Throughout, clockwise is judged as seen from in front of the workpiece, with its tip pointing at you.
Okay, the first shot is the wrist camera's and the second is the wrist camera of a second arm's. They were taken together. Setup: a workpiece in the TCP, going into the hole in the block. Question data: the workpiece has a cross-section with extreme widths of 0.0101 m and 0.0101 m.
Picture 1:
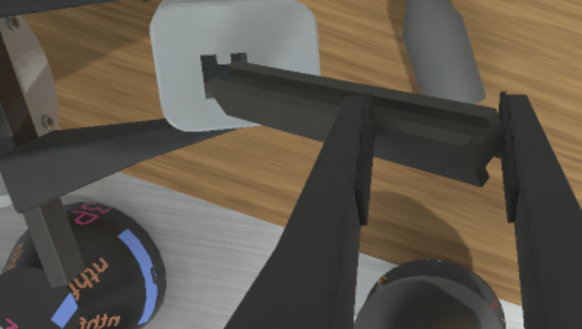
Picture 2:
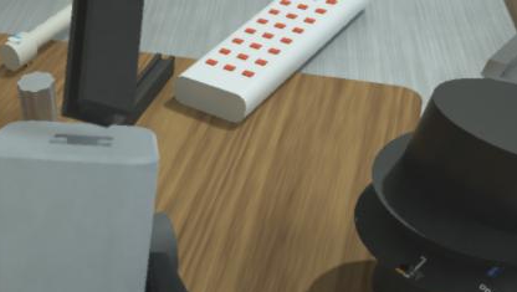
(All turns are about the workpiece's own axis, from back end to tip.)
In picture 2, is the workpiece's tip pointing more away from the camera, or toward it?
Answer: Toward
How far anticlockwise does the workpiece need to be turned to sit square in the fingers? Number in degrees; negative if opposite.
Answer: 29
